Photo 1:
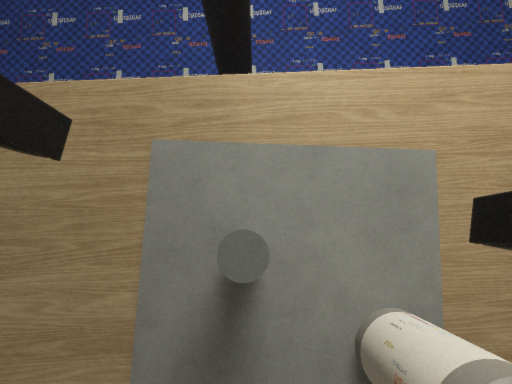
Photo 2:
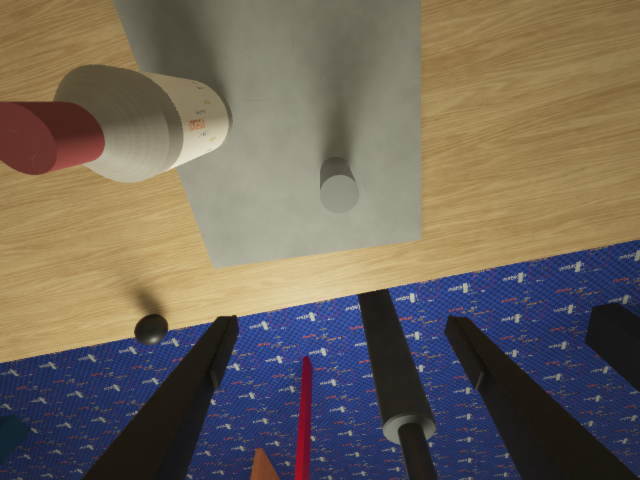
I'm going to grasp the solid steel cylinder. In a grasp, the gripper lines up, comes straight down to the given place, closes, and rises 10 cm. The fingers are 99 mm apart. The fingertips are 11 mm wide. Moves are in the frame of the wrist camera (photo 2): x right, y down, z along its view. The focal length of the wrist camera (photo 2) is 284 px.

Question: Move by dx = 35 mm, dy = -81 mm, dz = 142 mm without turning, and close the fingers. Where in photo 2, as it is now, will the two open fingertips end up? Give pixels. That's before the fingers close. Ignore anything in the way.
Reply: (315, 197) and (416, 197)

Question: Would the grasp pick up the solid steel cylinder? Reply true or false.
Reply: false

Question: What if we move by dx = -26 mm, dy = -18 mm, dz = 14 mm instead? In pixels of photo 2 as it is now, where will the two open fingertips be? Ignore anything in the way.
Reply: (196, 280) and (384, 280)

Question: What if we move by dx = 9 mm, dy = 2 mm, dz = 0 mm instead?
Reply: (257, 327) and (465, 328)

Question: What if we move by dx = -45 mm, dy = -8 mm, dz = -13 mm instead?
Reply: (124, 314) and (353, 314)

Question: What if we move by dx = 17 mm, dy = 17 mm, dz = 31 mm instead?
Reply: (283, 335) and (451, 336)
